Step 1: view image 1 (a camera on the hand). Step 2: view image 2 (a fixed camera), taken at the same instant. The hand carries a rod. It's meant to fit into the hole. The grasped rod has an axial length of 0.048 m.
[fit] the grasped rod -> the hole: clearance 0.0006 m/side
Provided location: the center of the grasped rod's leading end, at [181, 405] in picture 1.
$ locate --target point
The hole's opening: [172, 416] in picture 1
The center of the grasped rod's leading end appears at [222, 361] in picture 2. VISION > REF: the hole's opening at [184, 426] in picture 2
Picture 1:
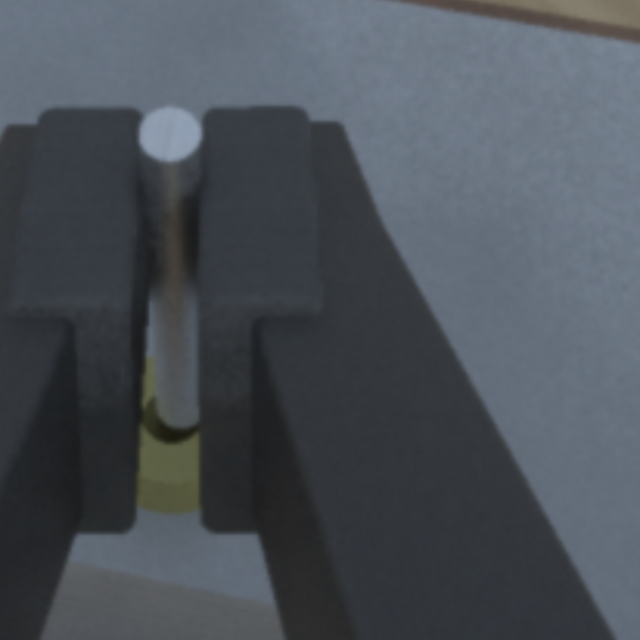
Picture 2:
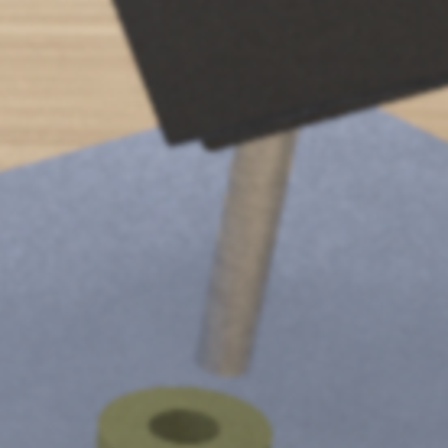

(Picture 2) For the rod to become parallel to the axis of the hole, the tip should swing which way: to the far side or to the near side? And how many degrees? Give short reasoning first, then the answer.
If it were straight, the rod would be seen about 61° from end-on
It's seen about 58° from end-on
Its back end leans 61 - 58 = 3° to the near side, so its tip points to the far side
So: Near side, 3 degrees
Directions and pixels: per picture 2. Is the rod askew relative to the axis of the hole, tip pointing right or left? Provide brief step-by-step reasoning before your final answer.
Tip at [222, 361]
10 mm back along its center line: [244, 249]
If it were straight, that would be at [232, 244]
The difference has a component of 12.4 px right
At about 14.03 px/mm, that's 12.4 / 14.03 = 0.9 mm
Its back end leans asin(0.9 / 10) = 5° that way, so its tip points left
So: Left
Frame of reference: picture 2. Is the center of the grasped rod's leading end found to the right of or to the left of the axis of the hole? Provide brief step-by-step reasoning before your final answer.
Tip at [222, 361], hole at [184, 426]
Gap along the axis ≈ 6.4 mm
Pushed straight in, it lands at [216, 433]
Its miss has a component of 32.6 px right
Scale that way ≈ 13.45 px/mm
Offset = 32.6 / 13.45 = 2.4 mm
So: Right
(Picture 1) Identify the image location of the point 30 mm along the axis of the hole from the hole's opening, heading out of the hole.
[162, 235]
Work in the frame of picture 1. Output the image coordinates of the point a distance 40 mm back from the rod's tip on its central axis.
[172, 189]
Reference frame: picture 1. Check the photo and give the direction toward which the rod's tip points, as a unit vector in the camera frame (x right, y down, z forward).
[0.01, 0.51, 0.86]
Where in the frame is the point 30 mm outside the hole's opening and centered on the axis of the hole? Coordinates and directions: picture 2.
[212, 72]
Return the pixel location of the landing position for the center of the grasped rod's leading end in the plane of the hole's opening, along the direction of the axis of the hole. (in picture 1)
[182, 439]
